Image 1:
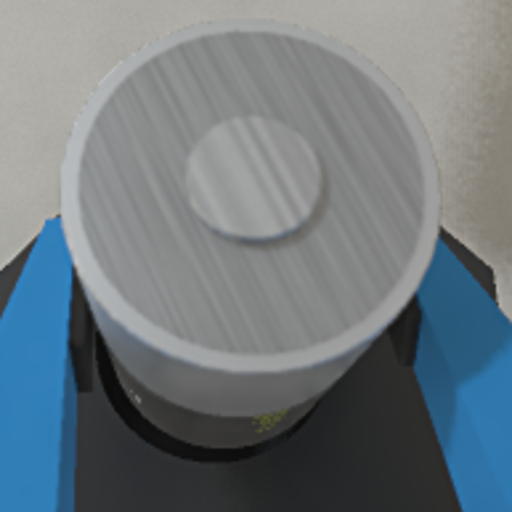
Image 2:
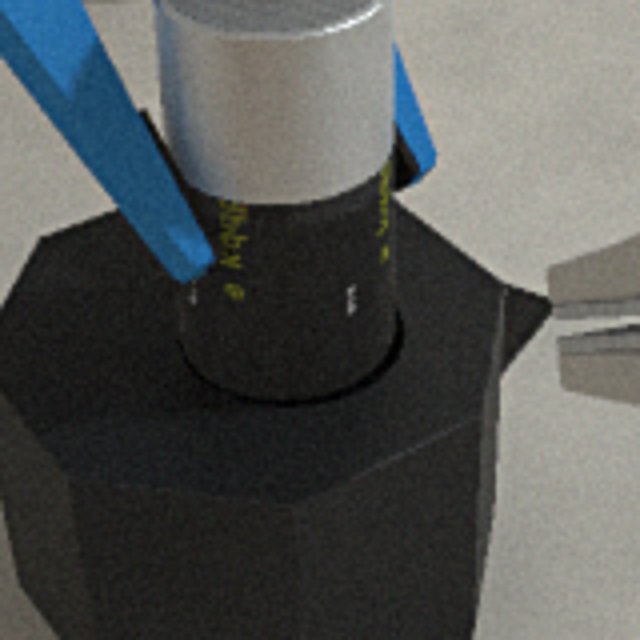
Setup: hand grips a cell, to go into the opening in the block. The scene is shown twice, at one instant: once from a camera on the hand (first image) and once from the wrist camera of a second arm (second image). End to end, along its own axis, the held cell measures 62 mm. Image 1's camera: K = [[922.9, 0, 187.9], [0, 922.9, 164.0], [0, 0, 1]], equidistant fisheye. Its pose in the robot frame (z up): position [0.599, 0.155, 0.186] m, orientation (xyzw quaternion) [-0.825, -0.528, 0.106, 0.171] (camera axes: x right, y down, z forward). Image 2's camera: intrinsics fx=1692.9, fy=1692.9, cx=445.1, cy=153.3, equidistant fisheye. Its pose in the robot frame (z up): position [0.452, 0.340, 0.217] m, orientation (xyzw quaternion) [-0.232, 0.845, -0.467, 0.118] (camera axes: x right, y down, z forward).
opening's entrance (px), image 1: (215, 344)
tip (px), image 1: (223, 337)
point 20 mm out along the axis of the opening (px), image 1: (220, 311)
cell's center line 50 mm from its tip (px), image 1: (245, 224)
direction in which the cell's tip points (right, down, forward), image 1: [-0.01, 0.39, 0.92]
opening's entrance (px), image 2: (291, 333)
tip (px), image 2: (287, 332)
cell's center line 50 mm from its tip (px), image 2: (275, 50)
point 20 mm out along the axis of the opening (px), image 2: (287, 228)
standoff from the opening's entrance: 1.2 mm
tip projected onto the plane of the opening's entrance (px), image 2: (287, 338)
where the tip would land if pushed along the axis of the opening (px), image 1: (223, 339)
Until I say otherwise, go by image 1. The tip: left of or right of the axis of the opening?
right
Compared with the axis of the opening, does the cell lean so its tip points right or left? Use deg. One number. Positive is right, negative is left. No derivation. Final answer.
0
